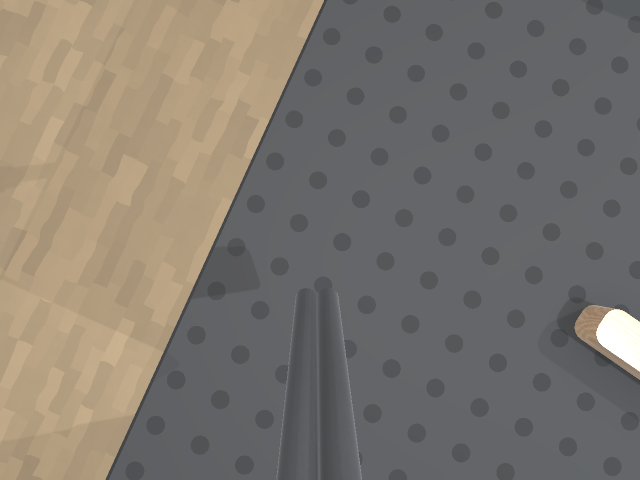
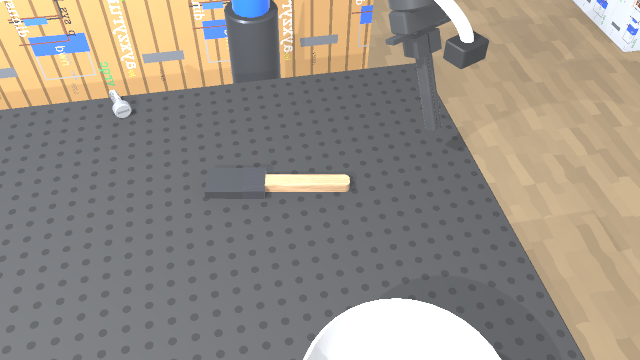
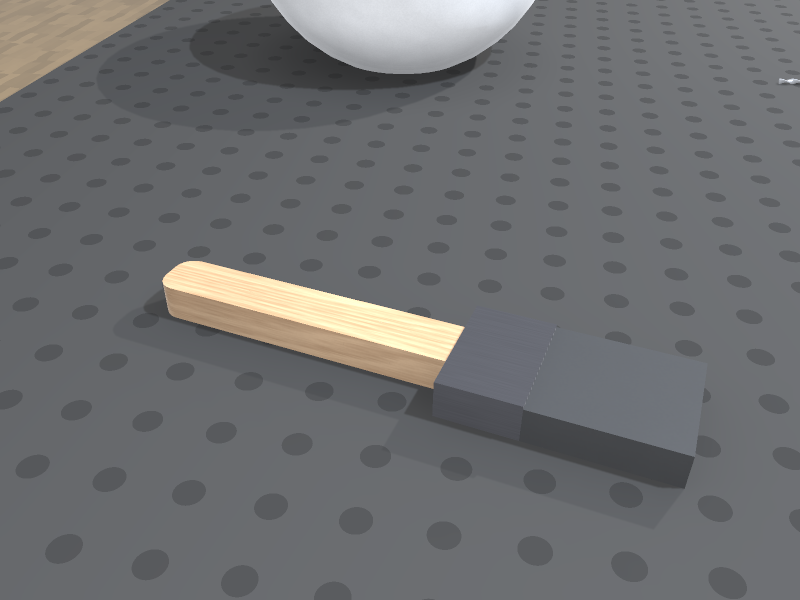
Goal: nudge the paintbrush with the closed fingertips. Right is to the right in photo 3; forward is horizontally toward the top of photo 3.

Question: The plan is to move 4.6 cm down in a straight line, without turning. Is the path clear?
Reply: No.
